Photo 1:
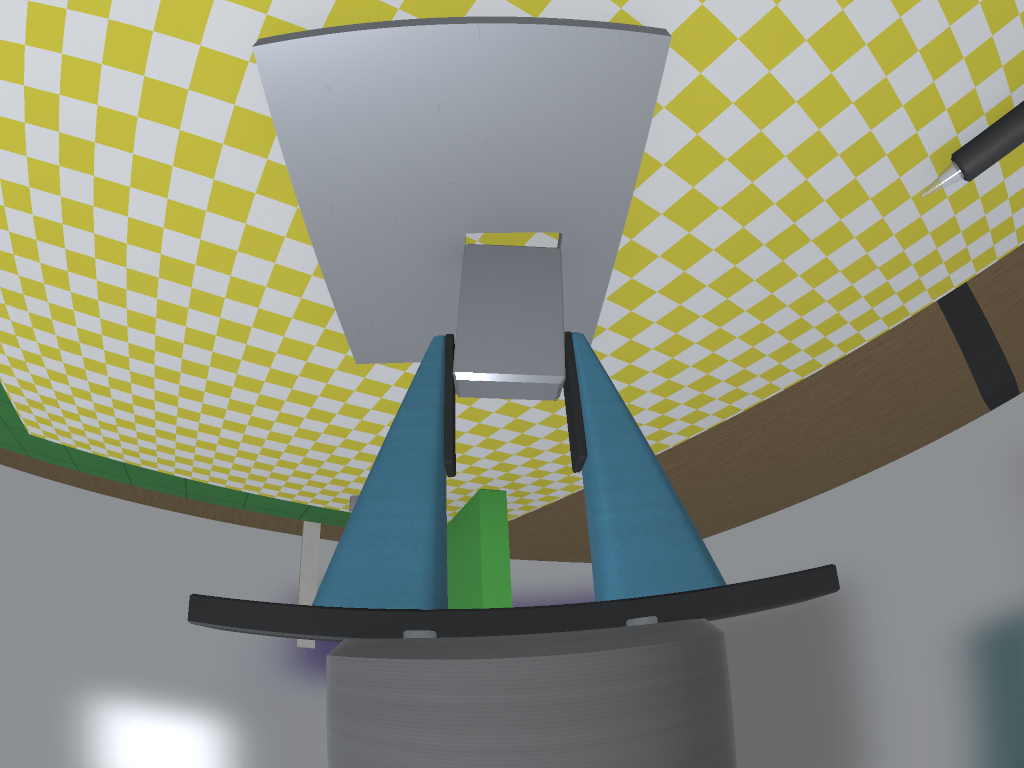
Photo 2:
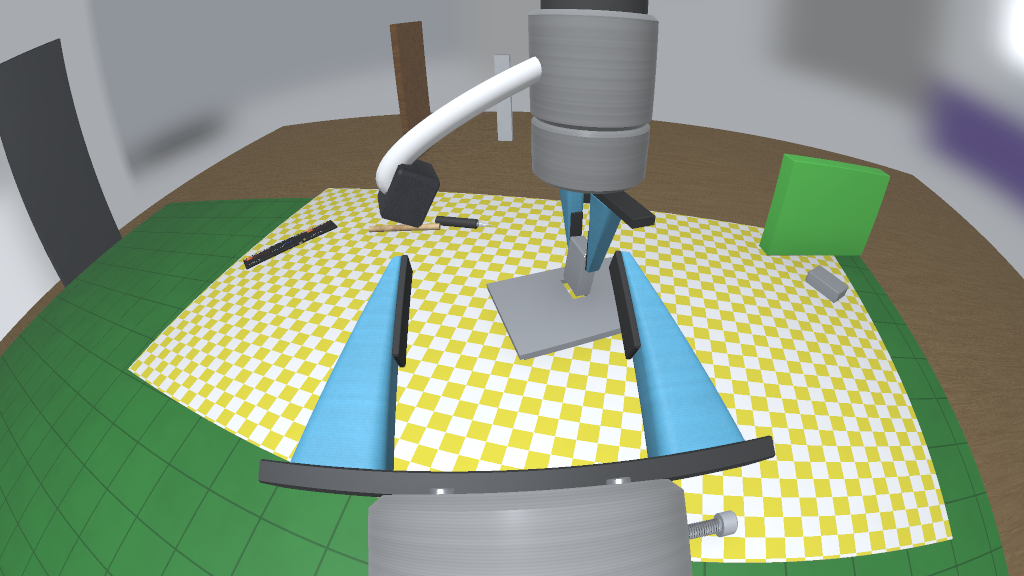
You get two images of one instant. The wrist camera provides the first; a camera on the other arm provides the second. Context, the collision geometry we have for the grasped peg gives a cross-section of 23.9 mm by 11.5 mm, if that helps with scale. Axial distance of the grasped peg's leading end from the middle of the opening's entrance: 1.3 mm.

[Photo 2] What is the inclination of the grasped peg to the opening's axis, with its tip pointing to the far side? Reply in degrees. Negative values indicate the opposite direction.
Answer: 1

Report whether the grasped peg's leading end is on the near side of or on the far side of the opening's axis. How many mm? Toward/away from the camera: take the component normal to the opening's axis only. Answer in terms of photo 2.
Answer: Far side, 0.4 mm

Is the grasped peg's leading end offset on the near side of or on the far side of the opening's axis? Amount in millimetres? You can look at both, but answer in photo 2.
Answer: Far side, 0.4 mm

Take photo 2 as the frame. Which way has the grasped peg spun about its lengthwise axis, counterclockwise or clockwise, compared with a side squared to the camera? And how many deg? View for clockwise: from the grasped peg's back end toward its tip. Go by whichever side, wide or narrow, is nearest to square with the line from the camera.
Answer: Counterclockwise, 32°
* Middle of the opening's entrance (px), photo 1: [513, 249]
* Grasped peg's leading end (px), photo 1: [512, 257]
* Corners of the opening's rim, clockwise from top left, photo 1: [464, 233], [562, 232], [557, 264], [466, 265]
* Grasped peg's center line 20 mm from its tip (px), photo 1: [510, 323]
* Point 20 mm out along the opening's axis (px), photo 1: [517, 310]
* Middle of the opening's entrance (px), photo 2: [573, 287]
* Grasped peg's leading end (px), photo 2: [575, 286]
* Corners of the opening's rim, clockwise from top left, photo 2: [560, 280], [574, 277], [588, 295], [573, 299]
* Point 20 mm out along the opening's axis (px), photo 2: [575, 265]
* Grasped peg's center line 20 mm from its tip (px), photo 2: [580, 264]
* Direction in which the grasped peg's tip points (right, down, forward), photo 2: [-0.07, 0.76, 0.64]
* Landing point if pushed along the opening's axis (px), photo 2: [575, 287]
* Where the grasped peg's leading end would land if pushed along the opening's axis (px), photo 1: [511, 253]
